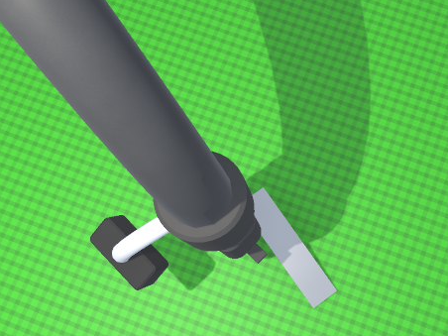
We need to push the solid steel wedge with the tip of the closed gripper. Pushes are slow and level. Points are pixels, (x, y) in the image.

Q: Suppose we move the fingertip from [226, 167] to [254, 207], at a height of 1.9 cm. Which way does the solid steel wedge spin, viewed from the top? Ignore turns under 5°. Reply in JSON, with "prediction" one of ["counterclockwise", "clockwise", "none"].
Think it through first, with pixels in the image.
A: In the image, it goes mostly down.
The center of mass is at [278, 235].
The push's line passes through the center of mass.
Pushing down, through the center of mass, slides it with almost no turn.
Answer: {"prediction": "none"}
